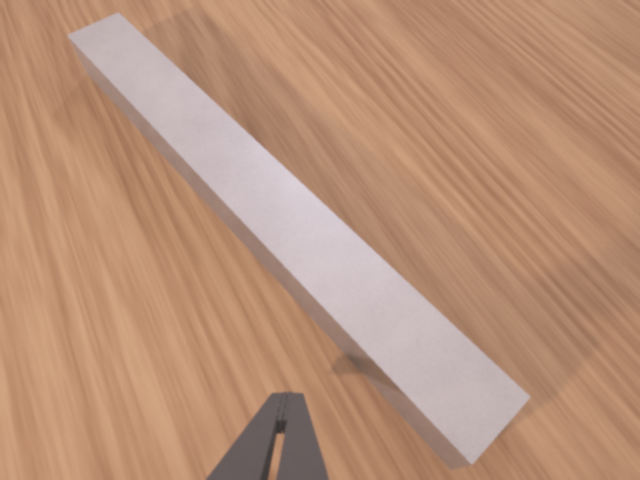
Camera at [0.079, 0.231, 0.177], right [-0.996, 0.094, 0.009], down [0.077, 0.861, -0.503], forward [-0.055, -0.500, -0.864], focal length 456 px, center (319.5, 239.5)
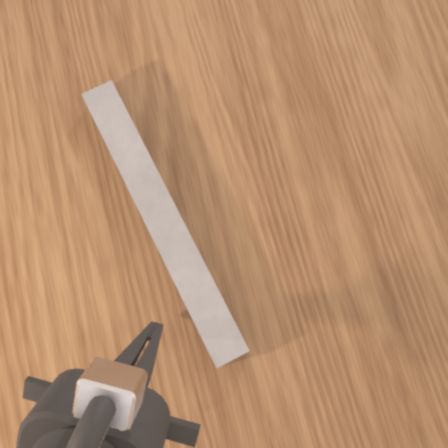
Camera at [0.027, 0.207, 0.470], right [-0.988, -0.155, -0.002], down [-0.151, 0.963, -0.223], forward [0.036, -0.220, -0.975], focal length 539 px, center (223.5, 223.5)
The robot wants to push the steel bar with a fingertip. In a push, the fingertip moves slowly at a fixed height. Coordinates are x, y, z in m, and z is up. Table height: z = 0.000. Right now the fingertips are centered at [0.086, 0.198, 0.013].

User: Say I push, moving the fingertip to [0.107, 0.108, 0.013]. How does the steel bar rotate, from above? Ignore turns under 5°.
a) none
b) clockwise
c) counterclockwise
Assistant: a

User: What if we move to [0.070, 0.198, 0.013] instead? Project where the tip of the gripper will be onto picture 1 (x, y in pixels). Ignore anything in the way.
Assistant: [334, 393]

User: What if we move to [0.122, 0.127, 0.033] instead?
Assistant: [179, 205]

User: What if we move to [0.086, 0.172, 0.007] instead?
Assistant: [284, 332]

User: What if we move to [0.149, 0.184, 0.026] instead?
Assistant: [91, 363]

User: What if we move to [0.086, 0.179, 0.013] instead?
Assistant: [284, 344]
